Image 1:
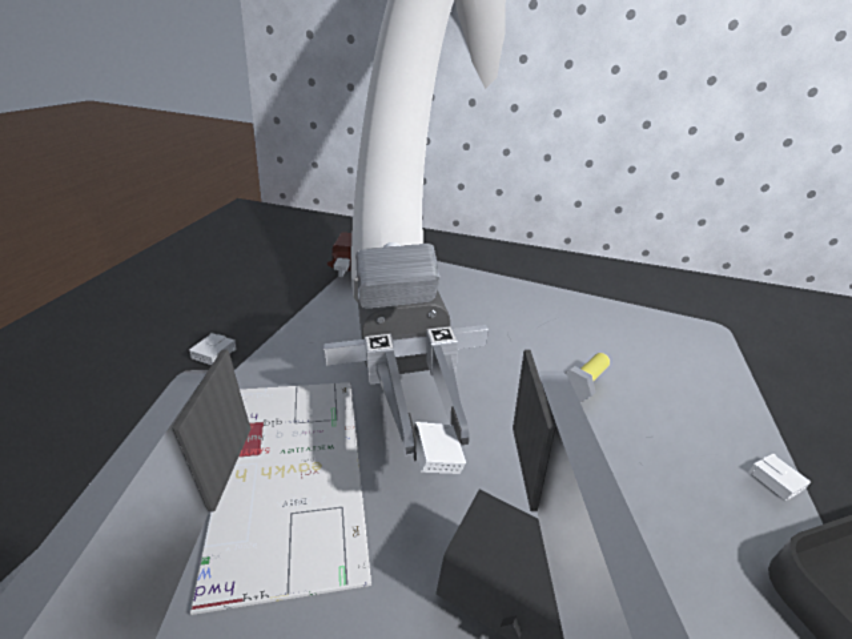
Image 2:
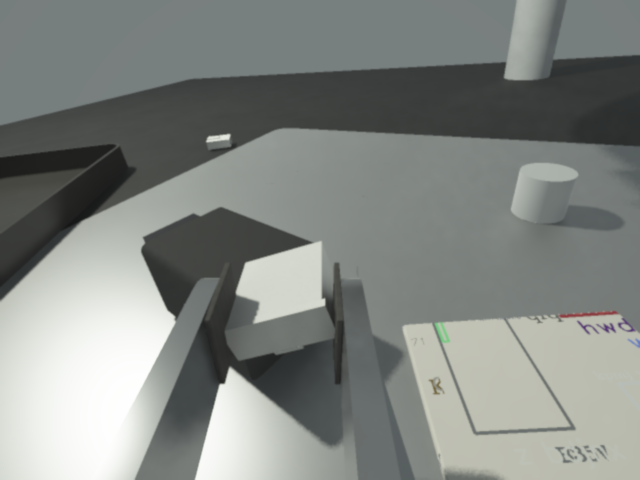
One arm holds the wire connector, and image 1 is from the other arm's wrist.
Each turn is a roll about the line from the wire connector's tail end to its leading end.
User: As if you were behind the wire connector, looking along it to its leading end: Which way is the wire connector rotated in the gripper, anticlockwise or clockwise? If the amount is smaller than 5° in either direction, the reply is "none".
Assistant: anticlockwise
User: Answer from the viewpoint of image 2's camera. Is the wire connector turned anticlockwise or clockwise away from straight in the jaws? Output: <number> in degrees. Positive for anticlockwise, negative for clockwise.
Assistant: +19
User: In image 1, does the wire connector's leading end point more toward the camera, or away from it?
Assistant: toward
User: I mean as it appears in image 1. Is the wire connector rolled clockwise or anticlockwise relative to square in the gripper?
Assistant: clockwise
